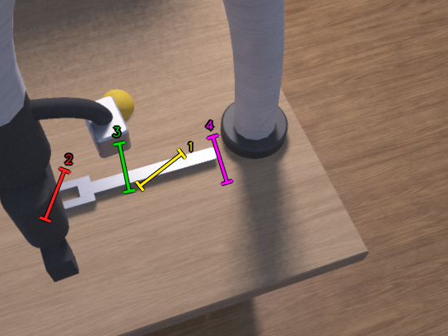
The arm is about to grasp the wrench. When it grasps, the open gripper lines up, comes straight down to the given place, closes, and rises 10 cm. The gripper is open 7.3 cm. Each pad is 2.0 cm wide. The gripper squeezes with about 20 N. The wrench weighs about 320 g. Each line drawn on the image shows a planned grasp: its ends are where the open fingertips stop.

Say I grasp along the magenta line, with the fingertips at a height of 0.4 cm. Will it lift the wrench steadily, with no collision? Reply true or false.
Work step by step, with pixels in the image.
Open fingertips: (212, 136) and (227, 182)
Way in: clear.
The fingers overlap it by 0.6 cm from their tips.
Width at the pads: 1.7 cm
Once gripped, the pads press on it head-on.
Weight: about 320 g
Center of mass: (133, 177), 11.1 cm horizontally from the middle of where it's gripped
That's more twist than the pads can resist.
Answer: false
